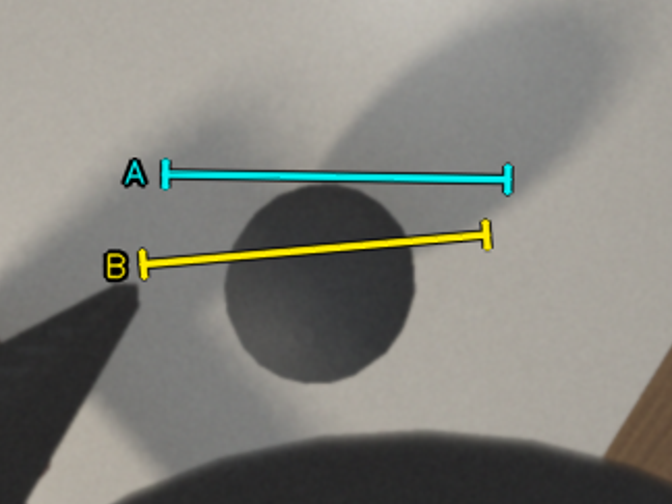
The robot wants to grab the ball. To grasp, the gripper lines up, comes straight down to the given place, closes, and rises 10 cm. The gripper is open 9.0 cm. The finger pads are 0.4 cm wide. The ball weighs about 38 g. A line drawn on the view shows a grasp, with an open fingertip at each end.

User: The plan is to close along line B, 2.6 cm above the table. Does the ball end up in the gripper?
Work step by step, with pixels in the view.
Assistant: Open fingertips: (143, 264) and (486, 234)
Way in: clear.
The fingers overlap it by 2.2 cm from their tips.
Width at the pads: 4.6 cm
Once gripped, the pads press on it about 20° from head-on.
Weight: about 38 g
Center of mass: (322, 279), 0.9 cm horizontally from the middle of where it's gripped
The pads can hold that.
Answer: Yes
